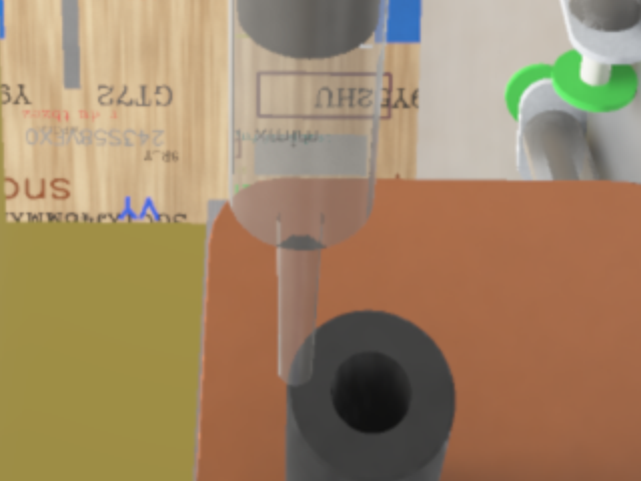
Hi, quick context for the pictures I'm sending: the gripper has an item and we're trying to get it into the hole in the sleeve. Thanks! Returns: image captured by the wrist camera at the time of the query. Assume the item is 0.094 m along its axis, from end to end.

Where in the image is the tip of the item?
[295, 370]
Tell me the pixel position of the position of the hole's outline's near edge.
[369, 434]
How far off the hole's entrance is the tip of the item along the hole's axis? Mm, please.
3.8 mm
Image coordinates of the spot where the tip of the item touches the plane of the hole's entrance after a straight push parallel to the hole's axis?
[294, 386]
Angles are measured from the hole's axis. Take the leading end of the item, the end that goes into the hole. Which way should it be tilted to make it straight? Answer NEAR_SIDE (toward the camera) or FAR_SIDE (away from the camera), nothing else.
FAR_SIDE
